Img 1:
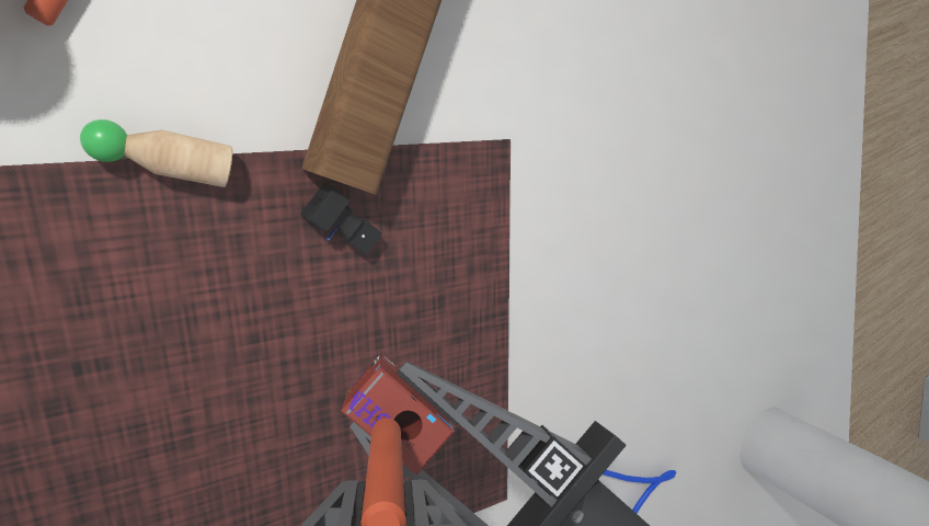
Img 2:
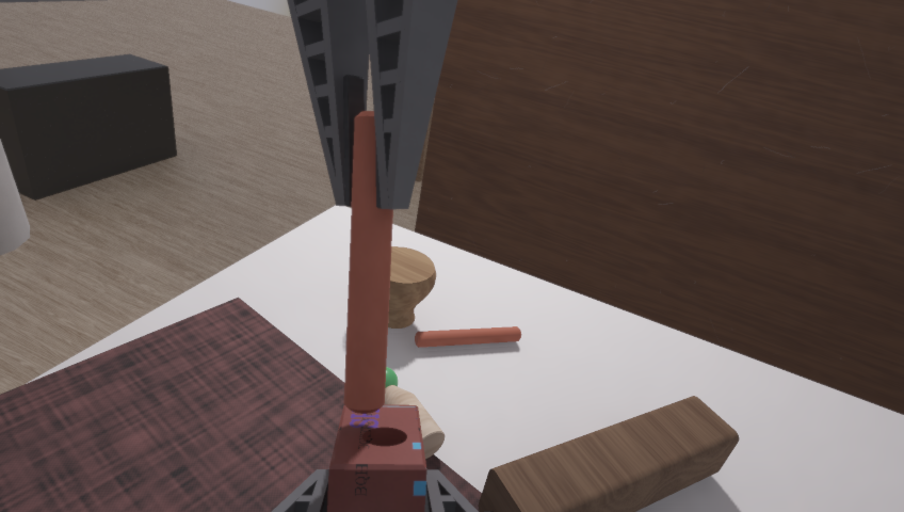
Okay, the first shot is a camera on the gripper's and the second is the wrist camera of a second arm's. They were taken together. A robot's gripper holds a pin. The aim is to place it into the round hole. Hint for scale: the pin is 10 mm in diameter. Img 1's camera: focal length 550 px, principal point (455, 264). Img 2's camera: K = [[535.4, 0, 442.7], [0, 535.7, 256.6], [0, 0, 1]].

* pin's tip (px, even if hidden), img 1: (386, 431)
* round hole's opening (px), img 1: (407, 425)
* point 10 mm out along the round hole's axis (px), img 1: (408, 433)
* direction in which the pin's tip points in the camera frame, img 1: [-0.12, 0.01, 0.99]
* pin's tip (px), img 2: (364, 408)
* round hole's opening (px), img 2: (384, 436)
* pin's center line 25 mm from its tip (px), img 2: (368, 308)
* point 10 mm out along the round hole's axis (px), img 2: (386, 395)
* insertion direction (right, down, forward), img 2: [-0.05, 0.99, 0.09]
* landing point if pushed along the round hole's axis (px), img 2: (363, 427)
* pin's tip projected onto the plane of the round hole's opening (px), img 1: (386, 427)
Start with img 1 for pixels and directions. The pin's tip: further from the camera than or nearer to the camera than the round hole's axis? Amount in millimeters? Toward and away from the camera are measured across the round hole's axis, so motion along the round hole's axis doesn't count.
0 mm
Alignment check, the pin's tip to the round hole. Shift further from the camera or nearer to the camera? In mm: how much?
0 mm
